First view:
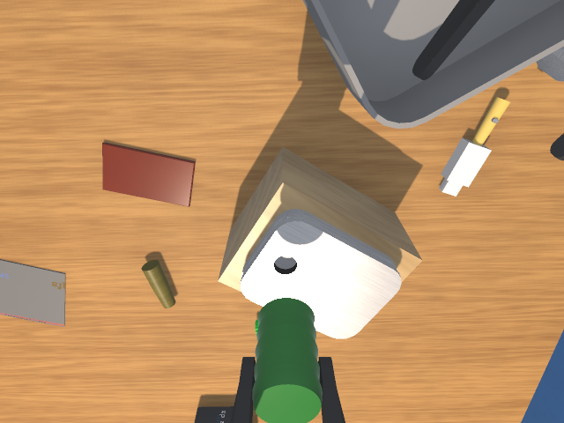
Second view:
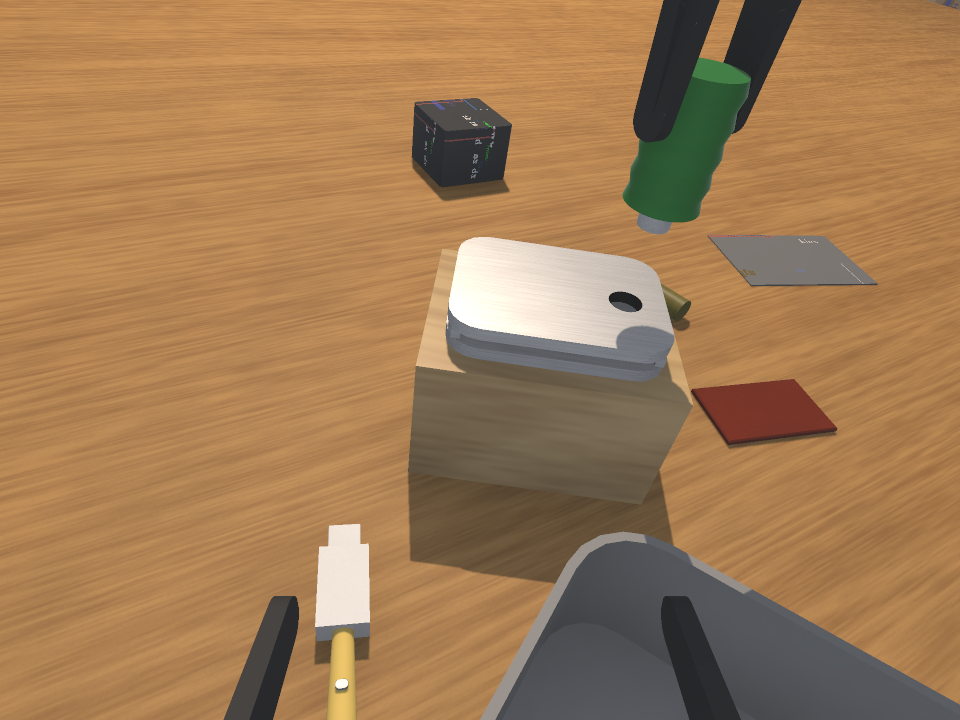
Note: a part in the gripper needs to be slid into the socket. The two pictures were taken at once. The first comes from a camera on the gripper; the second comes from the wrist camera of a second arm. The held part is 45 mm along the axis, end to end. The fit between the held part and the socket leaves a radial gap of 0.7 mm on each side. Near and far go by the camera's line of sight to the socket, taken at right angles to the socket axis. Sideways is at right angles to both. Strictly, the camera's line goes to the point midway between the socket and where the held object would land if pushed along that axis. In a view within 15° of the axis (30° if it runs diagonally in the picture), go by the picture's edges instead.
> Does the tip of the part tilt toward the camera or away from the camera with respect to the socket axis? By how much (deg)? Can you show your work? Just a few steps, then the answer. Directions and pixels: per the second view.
Tip at (652, 226)
30 mm back along its center line: (688, 126)
If it were straight, that would be at (688, 126)
The difference has a component of 0.0 px away from the camera
At about 1.24 px/mm, that's 0.0 / 1.24 = 0.0 mm
Its tail end leans asin(0.0 / 30) = 0° that way
Answer: 0°
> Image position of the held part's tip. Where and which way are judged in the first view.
(286, 306)
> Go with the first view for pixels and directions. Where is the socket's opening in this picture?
(285, 265)
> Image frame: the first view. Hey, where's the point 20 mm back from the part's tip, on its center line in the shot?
(286, 343)
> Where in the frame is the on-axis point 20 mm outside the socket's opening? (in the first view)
(285, 292)
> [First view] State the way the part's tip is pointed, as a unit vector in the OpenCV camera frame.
[0.00, -0.47, 0.88]
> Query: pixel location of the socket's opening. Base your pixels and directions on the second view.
(625, 301)
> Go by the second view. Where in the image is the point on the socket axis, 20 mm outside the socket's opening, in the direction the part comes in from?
(644, 250)
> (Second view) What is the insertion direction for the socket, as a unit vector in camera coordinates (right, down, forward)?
[-0.12, 0.74, 0.66]
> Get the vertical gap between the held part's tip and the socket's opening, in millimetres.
28.4 mm
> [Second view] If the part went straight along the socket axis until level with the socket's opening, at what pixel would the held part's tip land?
(625, 301)
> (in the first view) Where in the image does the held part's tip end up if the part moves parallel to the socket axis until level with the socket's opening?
(285, 265)
